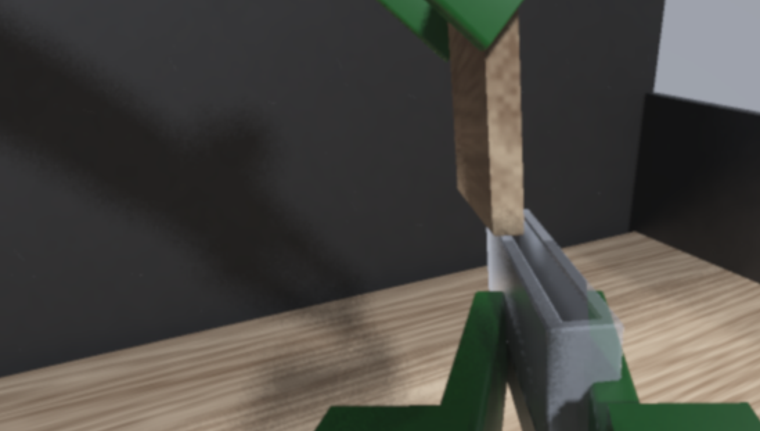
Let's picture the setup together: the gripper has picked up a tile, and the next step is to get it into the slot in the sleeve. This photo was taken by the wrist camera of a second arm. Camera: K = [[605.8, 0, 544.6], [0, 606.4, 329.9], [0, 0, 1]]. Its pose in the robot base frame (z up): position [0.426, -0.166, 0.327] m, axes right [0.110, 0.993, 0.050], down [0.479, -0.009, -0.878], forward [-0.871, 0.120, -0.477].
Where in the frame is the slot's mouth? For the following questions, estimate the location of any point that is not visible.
(535, 250)
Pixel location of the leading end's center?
(481, 206)
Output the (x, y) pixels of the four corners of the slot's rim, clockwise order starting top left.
(498, 212), (519, 211), (599, 317), (563, 320)
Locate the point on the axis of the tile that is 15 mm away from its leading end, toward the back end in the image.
(477, 116)
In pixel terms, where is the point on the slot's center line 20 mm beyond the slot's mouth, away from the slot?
(534, 137)
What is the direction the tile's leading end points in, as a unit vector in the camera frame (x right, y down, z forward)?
[0.02, 0.95, 0.31]
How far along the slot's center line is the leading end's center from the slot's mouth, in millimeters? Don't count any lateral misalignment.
8.5 mm
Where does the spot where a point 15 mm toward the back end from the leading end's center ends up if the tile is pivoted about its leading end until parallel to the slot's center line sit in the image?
(477, 116)
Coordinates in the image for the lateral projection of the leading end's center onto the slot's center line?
(535, 204)
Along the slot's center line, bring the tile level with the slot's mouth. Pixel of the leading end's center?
(483, 252)
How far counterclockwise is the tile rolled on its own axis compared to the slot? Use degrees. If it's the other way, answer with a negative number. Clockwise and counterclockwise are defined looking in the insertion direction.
0
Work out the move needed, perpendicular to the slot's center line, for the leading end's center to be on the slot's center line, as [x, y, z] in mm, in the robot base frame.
[-0.3, 9.6, 0.3]
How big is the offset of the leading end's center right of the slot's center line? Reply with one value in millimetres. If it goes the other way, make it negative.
-9.5
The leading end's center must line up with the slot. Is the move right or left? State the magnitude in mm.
9.5 mm right
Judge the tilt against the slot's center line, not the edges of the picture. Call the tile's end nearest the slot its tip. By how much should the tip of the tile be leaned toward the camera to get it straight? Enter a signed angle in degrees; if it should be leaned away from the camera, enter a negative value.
-5°
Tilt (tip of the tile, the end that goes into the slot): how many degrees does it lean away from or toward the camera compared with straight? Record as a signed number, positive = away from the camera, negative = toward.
-5°
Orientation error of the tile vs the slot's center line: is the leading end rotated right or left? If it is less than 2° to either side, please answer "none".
none
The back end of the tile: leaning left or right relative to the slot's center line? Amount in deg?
1° left
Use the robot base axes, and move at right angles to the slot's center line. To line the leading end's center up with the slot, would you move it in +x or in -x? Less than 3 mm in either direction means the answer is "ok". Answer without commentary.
ok
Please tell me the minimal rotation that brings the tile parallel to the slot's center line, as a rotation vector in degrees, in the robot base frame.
[-1, 5, 0]
